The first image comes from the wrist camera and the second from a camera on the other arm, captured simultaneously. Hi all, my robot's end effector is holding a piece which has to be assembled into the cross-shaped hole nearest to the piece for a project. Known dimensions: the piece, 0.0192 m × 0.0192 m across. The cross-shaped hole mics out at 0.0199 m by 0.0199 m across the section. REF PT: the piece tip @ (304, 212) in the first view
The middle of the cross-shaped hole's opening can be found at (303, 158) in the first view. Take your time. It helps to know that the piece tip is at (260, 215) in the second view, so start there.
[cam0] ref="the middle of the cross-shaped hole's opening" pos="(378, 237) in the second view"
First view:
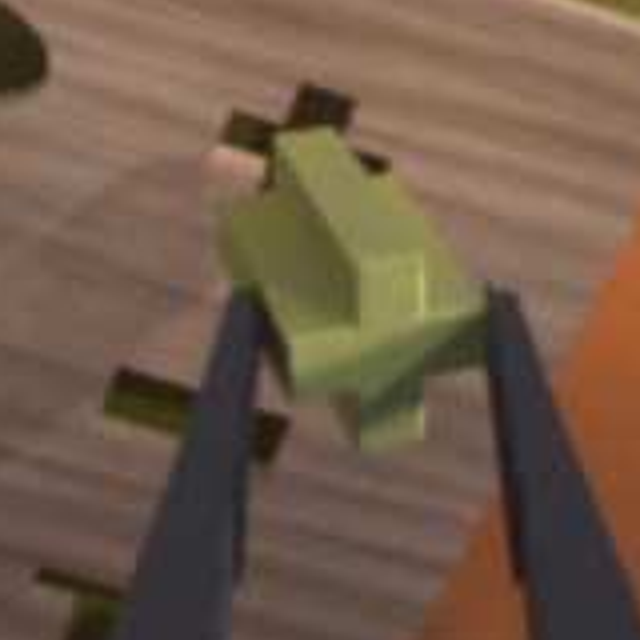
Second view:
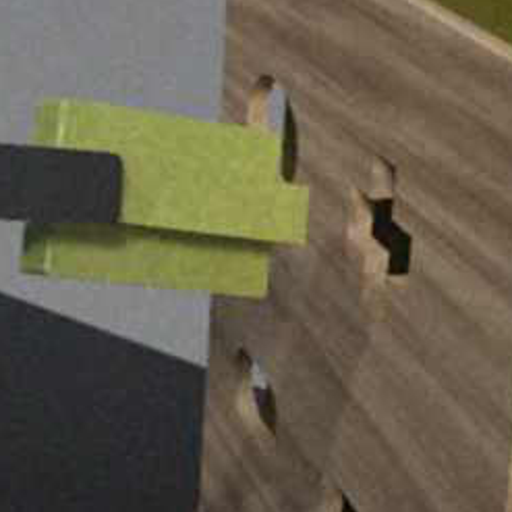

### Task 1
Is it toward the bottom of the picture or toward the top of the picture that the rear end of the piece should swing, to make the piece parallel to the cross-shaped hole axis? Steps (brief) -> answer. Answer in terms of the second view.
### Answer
Tip at (260, 215)
10 mm back along its center line: (190, 206)
If it were straight, that would be at (178, 219)
The difference has a component of 12.4 px toward the top of the picture
At about 8.64 px/mm, that's 12.4 / 8.64 = 1.4 mm
Its rear end leans asin(1.4 / 10) = 8° that way, so its tip points toward the bottom of the picture
Final answer: down

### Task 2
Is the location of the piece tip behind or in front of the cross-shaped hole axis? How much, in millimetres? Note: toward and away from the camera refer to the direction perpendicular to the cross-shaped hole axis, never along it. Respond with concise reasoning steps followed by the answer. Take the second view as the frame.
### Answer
The second view: tip at (260, 215), cross-shaped hole at (378, 237)
The first view: tip at (304, 212), cross-shaped hole at (303, 158)
Let g be the gap along the axis, d the offset away from the second view's camera, and s the offset downward in the second view
s ≈ -3.3 mm
In the second view it looks 13.7 mm out along the axis: 0.93 g + 0.36 d = 13.7
In the first view it looks 0.8 mm across the axis (right is positive): -0.99 d + 0.13 s = 0.8
Solving: g = 15.2 mm, d = -1.2 mm
Final answer: 1.2 mm in front

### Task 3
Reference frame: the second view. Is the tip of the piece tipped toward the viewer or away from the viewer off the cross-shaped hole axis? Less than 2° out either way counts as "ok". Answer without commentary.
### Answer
away

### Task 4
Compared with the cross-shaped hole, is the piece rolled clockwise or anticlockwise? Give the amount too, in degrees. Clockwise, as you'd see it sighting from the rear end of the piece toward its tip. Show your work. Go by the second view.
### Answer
Across its tip, its midline runs from (252, 292) to (267, 138)
Matched to the cross-shaped hole, that would run from (238, 287) to (282, 142)
So it's rolled about 20° anticlockwise
Final answer: 20° anticlockwise
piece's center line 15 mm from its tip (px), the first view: (344, 278)
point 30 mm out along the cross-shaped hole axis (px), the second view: (137, 249)
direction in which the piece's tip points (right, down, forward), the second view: [0.85, 0.11, 0.51]
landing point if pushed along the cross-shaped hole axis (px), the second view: (380, 209)
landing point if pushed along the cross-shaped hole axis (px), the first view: (312, 135)
